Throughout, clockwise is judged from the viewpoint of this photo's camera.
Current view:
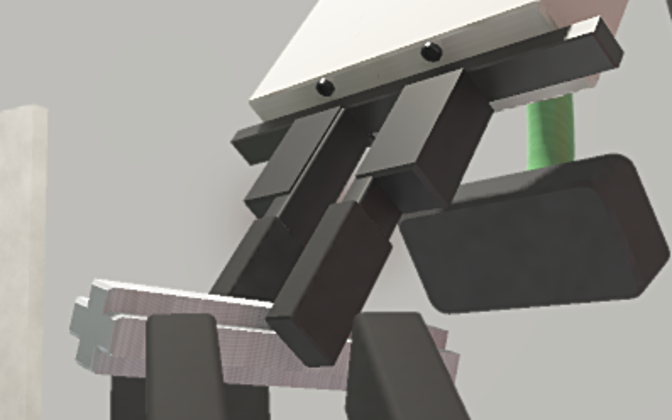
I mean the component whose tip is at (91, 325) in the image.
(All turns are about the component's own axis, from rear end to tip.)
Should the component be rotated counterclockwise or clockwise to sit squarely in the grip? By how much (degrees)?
counterclockwise, 16.5°
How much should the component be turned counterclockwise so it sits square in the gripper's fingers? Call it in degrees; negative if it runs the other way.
16.5
